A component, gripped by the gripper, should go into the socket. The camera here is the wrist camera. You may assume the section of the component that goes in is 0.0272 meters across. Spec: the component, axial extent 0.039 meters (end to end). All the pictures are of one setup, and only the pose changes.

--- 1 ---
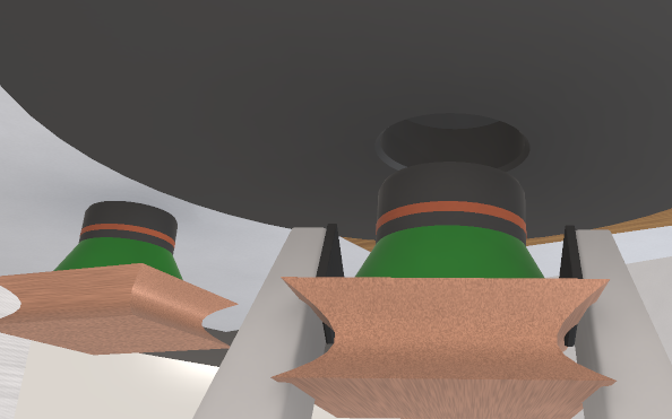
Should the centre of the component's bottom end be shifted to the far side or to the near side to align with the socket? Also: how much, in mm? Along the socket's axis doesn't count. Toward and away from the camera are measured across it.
0 mm

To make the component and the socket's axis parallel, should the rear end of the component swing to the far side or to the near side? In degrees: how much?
0°

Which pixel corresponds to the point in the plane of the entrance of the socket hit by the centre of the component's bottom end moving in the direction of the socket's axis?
(452, 150)

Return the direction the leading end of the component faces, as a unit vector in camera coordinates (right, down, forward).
[0.01, -0.93, 0.37]

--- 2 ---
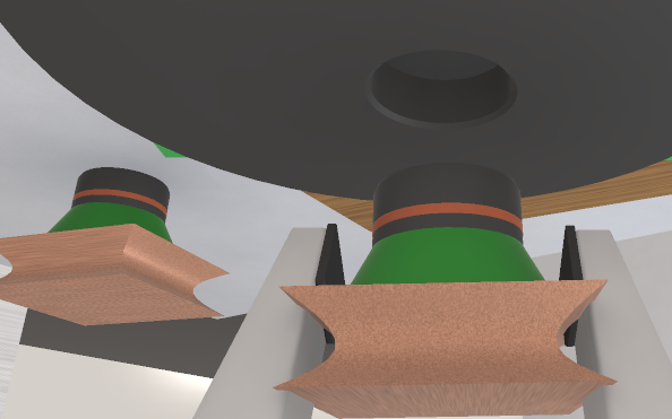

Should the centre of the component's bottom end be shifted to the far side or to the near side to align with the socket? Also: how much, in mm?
2 mm to the near side

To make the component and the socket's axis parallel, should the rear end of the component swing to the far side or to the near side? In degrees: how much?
2° to the near side

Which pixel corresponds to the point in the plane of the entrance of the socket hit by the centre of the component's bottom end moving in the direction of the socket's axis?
(448, 98)

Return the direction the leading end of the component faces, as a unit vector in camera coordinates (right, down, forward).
[-0.02, -0.94, 0.35]

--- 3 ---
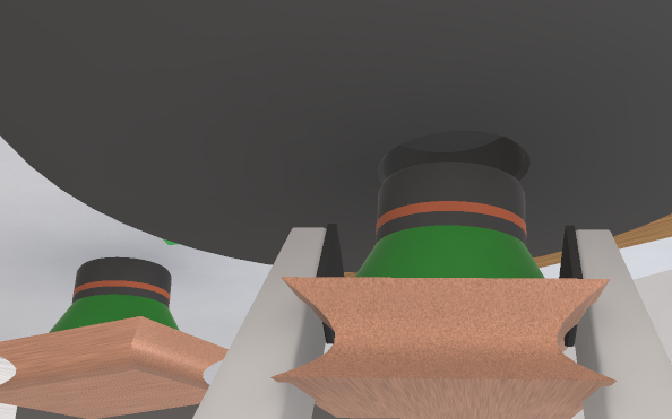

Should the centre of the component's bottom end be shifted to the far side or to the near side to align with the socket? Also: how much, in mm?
3 mm to the far side

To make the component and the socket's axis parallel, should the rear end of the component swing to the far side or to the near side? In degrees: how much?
3° to the near side

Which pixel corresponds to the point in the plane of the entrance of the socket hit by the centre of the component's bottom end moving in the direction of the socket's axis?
(449, 164)

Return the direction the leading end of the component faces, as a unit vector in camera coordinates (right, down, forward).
[0.01, -0.93, 0.37]
